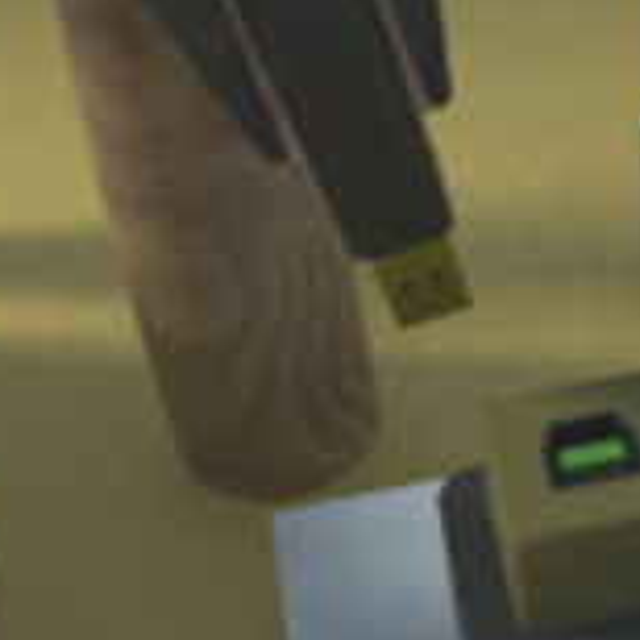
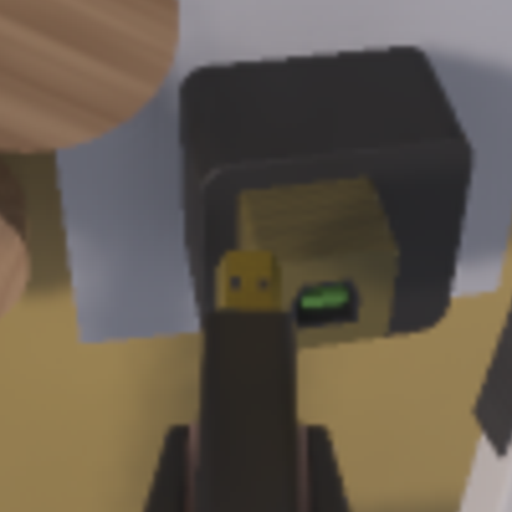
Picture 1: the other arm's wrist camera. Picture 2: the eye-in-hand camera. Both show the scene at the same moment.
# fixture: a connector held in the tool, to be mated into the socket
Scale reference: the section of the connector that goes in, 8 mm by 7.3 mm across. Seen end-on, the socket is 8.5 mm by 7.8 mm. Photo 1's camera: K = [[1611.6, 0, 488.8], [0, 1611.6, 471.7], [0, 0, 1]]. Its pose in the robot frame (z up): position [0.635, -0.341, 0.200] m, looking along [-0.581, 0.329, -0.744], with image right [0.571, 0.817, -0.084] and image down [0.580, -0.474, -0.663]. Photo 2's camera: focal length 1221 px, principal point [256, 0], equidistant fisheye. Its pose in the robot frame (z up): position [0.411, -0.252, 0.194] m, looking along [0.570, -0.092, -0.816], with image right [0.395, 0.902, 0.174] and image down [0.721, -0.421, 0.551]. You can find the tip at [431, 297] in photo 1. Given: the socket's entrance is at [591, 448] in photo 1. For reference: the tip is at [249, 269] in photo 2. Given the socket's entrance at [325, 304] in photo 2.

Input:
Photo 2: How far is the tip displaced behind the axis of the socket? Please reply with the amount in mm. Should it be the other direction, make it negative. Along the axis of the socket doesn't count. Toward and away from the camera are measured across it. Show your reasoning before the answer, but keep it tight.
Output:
Photo 2: tip at [249, 269], socket at [325, 304]
Photo 1: tip at [431, 297], socket at [591, 448]
Let g be the gap along the axis, d the offset away from photo 2's camera, and s the offset to the right in photo 2
s ≈ -8.7 mm
In photo 2 it looks -7.0 mm out along the axis: 0.76 g + 0.64 d + 0.02 s = -7.0
In photo 1 it looks 16.6 mm out along the axis: 0.67 g - 0.68 d + 0.28 s = 16.6
Solving: g = 8.0 mm, d = -20.1 mm
Final answer: -20.1
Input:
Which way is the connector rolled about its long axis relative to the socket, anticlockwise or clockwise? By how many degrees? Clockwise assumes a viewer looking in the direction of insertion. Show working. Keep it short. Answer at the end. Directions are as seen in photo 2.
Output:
Across its tip, its midline runs from [218, 269] to [280, 270]
Matched to the socket, that would run from [218, 269] to [280, 270]
So it's rolled about 0°
Final answer: 0 degrees
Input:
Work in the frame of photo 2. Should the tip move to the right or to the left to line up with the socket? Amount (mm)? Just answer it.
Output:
Right, 8.7 mm
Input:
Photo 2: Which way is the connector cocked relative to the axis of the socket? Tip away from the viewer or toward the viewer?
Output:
Away
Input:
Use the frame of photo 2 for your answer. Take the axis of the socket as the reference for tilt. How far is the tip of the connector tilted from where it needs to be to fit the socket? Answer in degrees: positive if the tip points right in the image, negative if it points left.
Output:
+10°
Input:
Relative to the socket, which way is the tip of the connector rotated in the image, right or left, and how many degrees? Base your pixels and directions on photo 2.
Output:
Right, 10 degrees
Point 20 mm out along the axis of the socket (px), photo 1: [583, 301]
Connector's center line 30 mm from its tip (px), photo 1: [338, 65]
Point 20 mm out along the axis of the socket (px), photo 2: [357, 413]
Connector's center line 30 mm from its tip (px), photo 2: [247, 463]
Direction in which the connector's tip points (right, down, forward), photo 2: [0.00, -0.56, 0.83]
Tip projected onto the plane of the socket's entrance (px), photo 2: [239, 226]
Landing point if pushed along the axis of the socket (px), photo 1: [440, 352]
